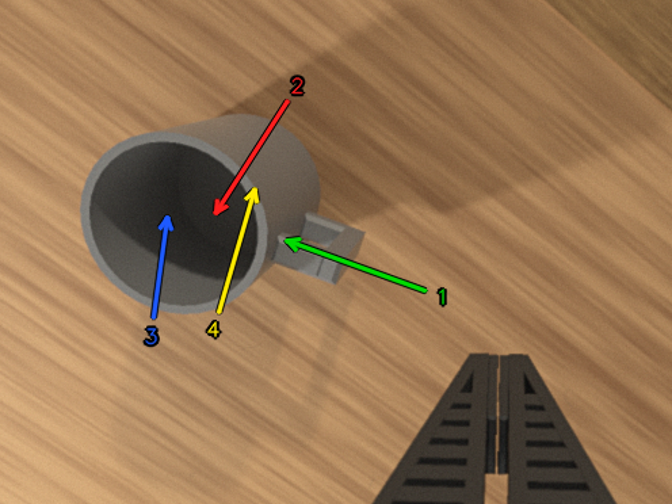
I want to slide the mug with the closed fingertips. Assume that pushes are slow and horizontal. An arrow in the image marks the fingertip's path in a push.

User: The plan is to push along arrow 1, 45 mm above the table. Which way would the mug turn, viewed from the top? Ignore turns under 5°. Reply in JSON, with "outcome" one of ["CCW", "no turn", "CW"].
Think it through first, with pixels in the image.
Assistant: The push goes from [425, 290] to [287, 240].
In the image, it goes mostly left.
The center of mass is at [234, 206]. Projected to the push's height, it's at [223, 212].
The push's line passes through the center of mass.
Pushing left, through the center of mass, slides it with almost no turn.
Answer: {"outcome": "no turn"}
